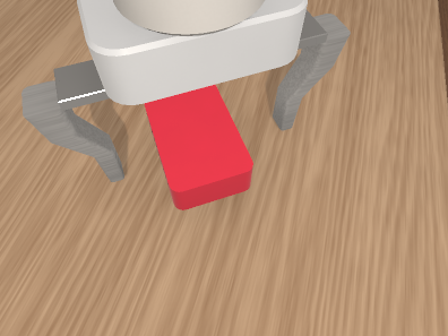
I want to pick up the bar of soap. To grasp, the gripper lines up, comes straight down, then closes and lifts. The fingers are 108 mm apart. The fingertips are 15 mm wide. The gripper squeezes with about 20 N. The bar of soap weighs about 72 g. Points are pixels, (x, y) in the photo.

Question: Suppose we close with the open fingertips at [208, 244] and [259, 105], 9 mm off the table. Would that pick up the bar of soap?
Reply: No.
